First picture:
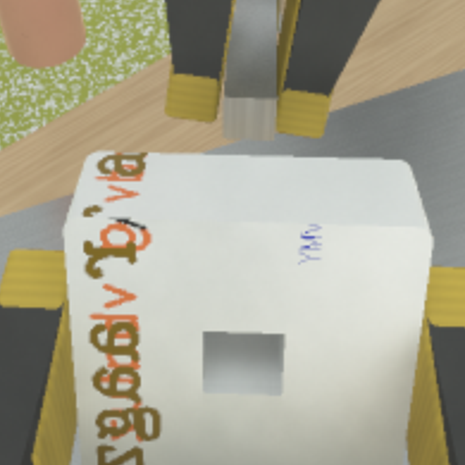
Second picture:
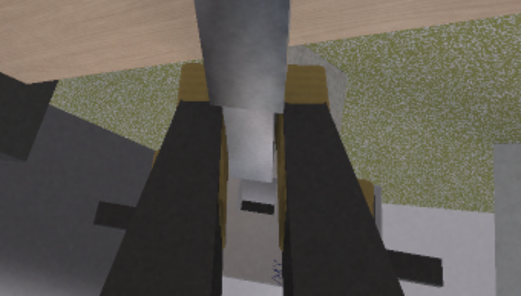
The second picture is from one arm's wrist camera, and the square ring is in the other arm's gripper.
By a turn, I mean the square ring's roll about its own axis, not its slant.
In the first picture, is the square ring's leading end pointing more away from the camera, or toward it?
away
